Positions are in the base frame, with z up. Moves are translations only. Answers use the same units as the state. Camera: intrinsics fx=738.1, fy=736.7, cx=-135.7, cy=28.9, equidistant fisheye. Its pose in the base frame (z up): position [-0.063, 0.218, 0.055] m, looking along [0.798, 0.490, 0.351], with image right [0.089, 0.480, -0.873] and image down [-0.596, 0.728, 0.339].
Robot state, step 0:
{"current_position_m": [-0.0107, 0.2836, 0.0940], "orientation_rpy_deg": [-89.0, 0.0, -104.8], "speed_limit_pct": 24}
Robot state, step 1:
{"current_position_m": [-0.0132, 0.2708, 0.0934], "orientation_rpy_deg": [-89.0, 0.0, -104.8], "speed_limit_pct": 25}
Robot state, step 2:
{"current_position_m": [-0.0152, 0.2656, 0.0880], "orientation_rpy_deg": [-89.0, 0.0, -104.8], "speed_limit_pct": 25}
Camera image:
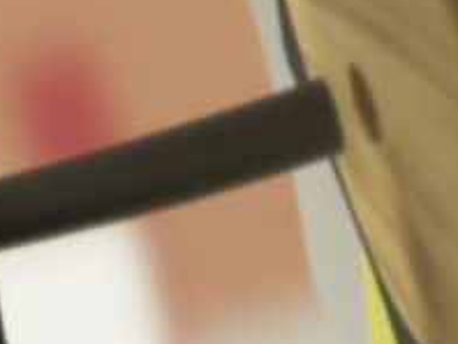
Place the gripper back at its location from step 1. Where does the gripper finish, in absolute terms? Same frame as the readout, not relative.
[-0.0132, 0.2708, 0.0934]

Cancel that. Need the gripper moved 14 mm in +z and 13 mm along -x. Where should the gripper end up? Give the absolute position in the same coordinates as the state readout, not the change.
[-0.0282, 0.2656, 0.1020]
